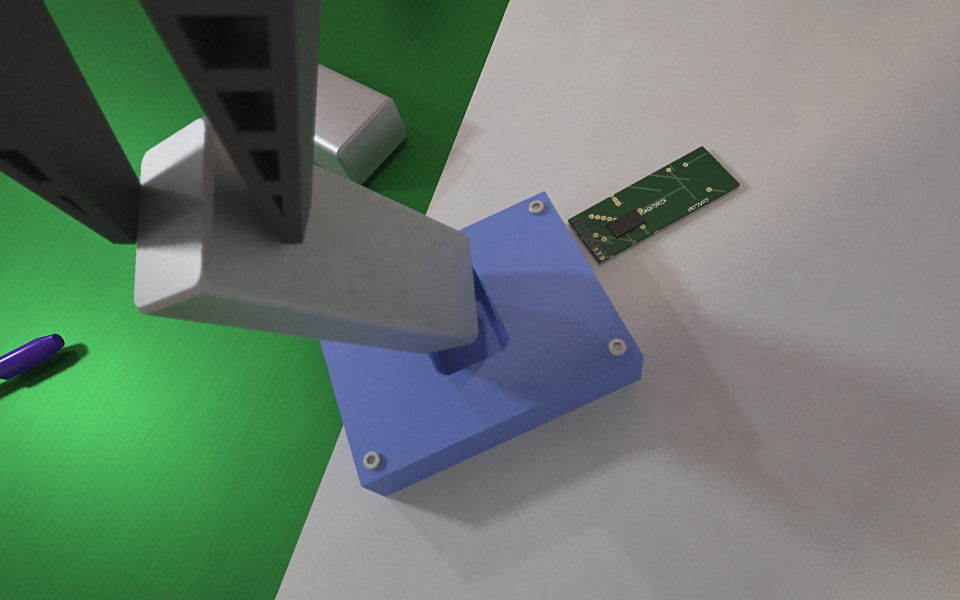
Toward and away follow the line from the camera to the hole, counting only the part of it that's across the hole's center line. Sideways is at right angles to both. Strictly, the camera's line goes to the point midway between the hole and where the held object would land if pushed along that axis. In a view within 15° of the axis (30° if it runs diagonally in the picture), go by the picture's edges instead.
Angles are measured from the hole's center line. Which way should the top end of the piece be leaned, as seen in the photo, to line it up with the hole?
Right
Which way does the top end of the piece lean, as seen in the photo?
Left
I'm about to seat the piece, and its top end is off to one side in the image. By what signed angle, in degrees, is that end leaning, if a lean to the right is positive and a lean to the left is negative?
-25°
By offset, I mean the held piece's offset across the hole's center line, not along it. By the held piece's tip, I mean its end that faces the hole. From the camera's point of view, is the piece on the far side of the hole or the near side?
The far side
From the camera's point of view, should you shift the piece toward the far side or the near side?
The near side
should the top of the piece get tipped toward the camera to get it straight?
no
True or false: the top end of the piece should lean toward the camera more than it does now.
False
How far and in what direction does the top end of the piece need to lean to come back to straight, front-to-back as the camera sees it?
2° away from the camera
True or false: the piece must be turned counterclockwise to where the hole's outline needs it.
True
